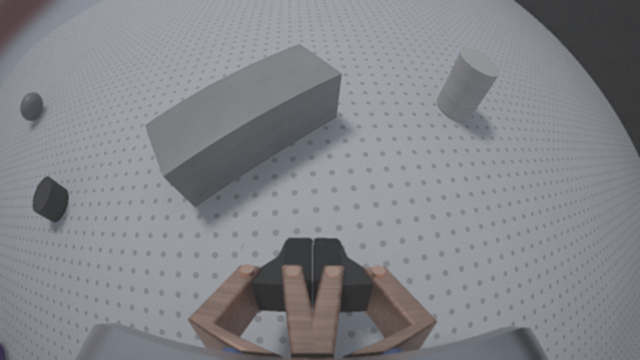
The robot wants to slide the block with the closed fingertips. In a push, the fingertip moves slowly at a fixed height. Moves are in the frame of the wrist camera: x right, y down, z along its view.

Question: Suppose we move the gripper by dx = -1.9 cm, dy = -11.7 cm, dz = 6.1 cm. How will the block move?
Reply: It slides, and turns counterclockwise by about 35° (seen from above).
